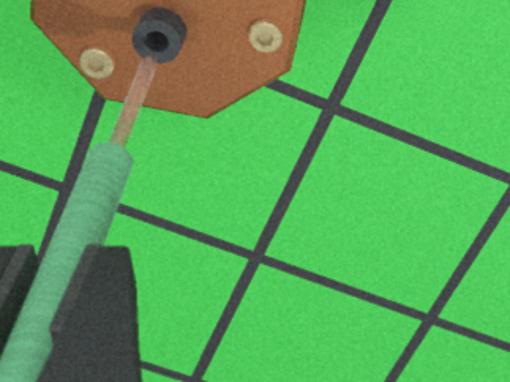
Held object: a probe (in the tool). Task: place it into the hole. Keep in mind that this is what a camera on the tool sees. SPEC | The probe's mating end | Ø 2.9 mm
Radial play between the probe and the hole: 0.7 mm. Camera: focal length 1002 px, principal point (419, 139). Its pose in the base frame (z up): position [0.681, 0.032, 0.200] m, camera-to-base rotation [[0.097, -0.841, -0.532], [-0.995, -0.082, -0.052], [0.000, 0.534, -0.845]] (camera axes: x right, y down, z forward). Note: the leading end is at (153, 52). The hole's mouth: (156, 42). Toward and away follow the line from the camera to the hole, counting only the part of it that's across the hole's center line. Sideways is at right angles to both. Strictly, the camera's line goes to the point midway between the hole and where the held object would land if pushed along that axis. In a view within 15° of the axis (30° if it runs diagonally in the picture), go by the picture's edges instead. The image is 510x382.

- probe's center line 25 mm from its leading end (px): (119, 137)
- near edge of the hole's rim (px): (161, 32)
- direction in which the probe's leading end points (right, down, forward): [0.01, -0.62, 0.78]
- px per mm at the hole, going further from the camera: 4.7
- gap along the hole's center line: 3 mm
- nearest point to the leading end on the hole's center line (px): (152, 49)
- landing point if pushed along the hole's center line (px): (157, 45)
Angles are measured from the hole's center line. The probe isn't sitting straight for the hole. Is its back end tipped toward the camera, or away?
Away
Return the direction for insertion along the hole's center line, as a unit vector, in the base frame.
[0.00, 0.00, -1.00]
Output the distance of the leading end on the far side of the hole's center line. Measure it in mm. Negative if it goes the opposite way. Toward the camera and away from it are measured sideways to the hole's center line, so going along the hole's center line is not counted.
1
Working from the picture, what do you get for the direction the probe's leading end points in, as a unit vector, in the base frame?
[0.11, 0.00, -0.99]
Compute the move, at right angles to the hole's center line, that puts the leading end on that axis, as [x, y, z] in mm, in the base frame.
[0.6, 0.1, 0.0]
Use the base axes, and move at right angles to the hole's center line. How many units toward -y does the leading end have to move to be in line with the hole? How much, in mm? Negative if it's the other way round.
0
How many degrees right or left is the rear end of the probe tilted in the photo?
2.5° right.
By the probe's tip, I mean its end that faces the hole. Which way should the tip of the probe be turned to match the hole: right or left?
Right
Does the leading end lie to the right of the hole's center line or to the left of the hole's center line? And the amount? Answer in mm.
0 mm
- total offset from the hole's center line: 1 mm
